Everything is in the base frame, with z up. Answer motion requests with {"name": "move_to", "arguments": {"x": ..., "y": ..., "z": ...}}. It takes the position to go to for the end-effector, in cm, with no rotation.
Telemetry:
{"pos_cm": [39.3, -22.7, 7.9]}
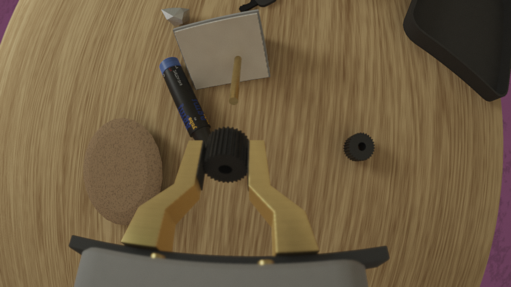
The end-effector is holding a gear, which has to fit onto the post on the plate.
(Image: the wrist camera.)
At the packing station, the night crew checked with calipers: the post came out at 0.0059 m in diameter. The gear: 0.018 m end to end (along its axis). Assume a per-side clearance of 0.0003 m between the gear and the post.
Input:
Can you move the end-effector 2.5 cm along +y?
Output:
{"name": "move_to", "arguments": {"x": 39.3, "y": -20.2, "z": 7.9}}
